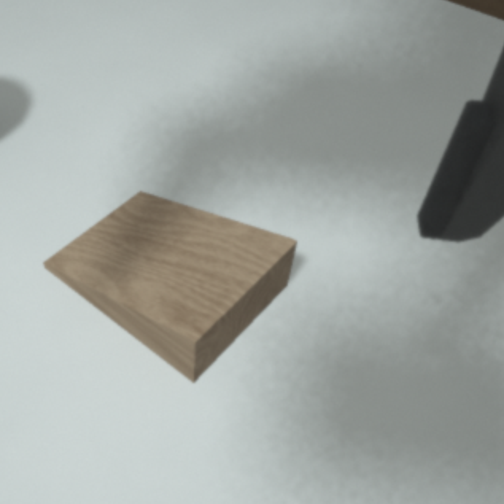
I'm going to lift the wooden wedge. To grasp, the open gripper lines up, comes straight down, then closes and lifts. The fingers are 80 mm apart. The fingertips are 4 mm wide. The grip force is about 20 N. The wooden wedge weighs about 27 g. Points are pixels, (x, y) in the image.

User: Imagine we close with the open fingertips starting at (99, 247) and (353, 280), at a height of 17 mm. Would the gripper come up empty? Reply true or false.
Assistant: true
